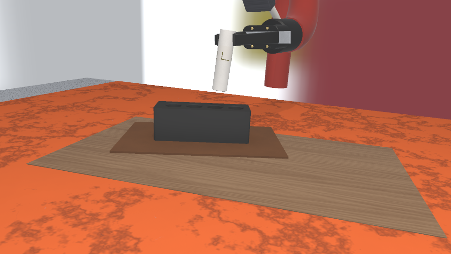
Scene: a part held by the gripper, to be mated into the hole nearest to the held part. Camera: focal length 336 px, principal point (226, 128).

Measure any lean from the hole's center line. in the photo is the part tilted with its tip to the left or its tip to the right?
left

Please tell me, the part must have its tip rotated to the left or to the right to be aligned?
To the right.

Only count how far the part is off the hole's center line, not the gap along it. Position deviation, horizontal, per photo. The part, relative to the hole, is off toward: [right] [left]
Right
